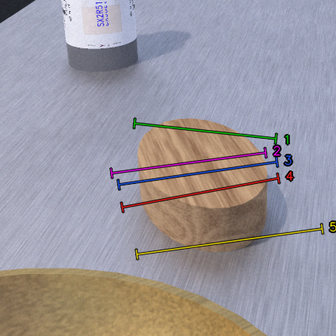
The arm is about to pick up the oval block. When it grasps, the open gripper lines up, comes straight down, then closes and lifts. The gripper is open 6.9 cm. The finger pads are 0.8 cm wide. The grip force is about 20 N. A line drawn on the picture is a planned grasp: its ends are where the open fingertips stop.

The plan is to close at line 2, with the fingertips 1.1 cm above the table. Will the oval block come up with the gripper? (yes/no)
yes
